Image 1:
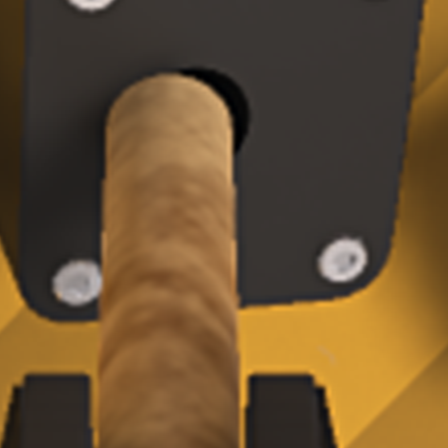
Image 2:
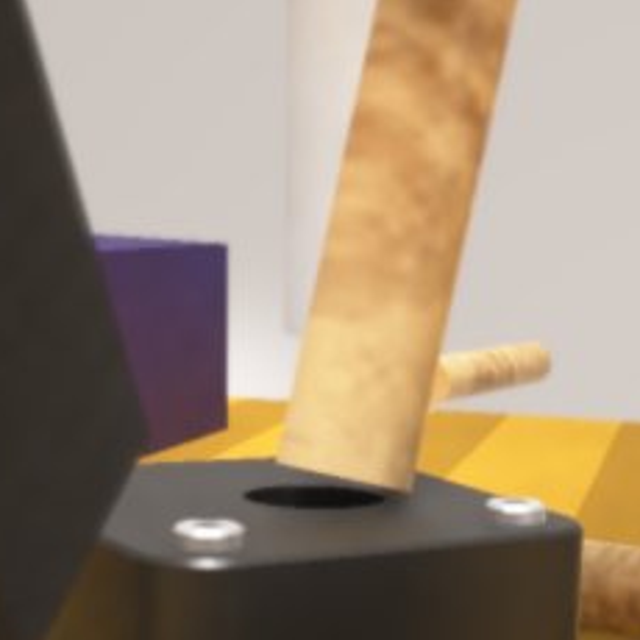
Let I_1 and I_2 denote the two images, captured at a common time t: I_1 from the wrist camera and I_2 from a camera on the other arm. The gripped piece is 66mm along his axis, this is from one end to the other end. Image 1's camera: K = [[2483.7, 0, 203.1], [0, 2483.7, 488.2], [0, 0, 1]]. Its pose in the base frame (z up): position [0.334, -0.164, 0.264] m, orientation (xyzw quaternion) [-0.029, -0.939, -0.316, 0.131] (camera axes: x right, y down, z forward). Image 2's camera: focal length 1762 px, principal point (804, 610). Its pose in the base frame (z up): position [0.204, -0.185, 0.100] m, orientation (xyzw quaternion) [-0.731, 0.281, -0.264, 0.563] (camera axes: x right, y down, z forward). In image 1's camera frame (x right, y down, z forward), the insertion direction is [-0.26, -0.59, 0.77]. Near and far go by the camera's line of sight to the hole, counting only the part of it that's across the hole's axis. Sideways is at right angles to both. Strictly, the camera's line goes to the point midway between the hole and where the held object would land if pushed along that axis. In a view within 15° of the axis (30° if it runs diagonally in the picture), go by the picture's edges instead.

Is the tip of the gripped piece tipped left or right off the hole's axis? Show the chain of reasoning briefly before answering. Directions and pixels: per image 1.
Tip at (169, 129)
30 mm back along its center line: (168, 324)
If it were straight, that would be at (264, 307)
The difference has a component of 91.6 px left
At about 12.49 px/mm, that's 91.6 / 12.49 = 7.3 mm
Its rear end leans asin(7.3 / 30) = 14° that way, so its tip points right
Answer: Right
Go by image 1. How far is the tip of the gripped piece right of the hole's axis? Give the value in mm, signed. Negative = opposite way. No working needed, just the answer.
-1.8
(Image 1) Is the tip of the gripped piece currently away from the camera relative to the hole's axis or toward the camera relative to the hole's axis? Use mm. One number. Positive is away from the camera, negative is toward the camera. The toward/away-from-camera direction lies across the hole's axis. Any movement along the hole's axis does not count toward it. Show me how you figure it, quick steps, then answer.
Image 1: tip at (169, 129), hole at (189, 125)
Image 2: tip at (343, 477), hole at (314, 496)
Let g be the gap along the axis, d the offset away from image 1's camera, and s the offset to the right in image 1
s ≈ -1.8 mm
In image 1 it looks -0.5 mm out along the axis: 0.54 g + 0.84 d + 0.01 s = -0.5
In image 2 it looks 1.7 mm out along the axis: 0.98 g + 0.1 d - 0.15 s = 1.7
Solving: g = 1.6 mm, d = -1.6 mm
Answer: -1.6
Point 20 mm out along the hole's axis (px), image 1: (251, 237)
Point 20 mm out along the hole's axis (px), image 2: (315, 251)
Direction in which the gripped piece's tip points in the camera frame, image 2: [-0.22, 0.98, 0.01]
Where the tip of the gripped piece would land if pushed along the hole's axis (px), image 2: (343, 496)
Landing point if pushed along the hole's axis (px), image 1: (164, 121)
